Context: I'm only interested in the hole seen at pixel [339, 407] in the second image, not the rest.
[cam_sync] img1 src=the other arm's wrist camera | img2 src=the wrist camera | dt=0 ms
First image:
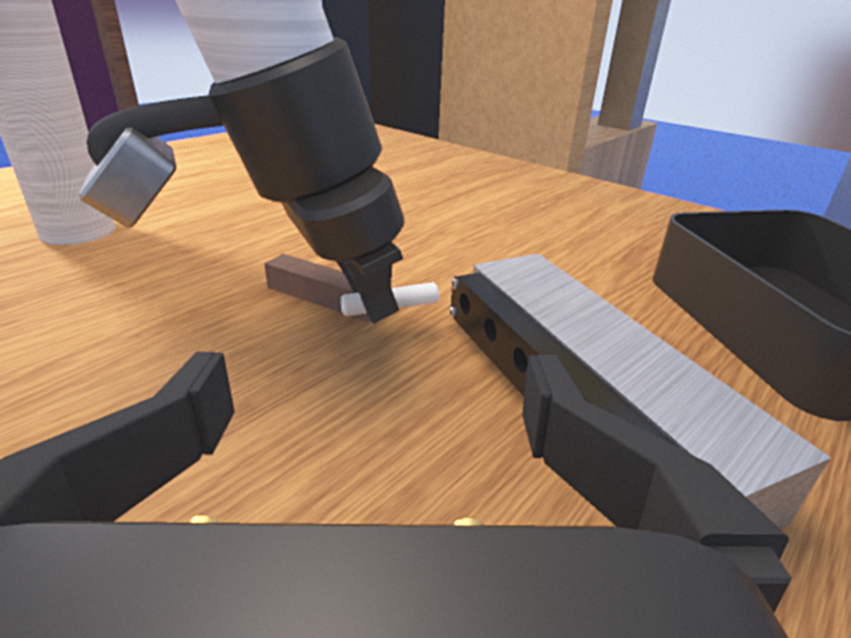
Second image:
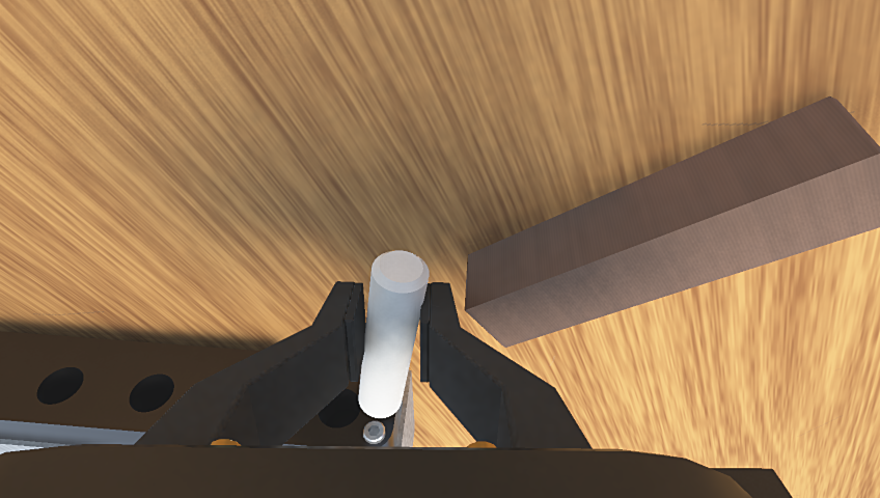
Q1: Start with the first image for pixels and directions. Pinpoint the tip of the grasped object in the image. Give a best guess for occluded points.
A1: (436, 292)
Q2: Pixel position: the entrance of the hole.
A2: (464, 303)
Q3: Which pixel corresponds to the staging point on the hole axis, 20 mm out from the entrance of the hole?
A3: (434, 309)
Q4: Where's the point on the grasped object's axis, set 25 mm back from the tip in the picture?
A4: (396, 298)
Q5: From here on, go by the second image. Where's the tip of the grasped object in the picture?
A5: (379, 400)
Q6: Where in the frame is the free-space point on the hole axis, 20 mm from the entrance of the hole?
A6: (330, 374)
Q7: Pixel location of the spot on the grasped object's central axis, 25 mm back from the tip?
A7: (387, 352)
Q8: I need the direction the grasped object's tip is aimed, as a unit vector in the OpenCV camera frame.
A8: [-0.16, 0.71, 0.69]
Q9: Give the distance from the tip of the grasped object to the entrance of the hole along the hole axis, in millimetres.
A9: 12.1
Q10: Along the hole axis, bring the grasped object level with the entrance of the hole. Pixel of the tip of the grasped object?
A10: (382, 419)
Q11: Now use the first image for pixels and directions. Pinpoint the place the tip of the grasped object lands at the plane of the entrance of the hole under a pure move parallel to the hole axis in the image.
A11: (454, 289)
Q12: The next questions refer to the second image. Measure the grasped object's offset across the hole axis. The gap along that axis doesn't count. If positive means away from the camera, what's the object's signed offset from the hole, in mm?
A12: -7.8 mm
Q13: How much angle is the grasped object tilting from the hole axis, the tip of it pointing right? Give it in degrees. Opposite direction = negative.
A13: -9
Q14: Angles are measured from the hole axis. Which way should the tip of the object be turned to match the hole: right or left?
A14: Right
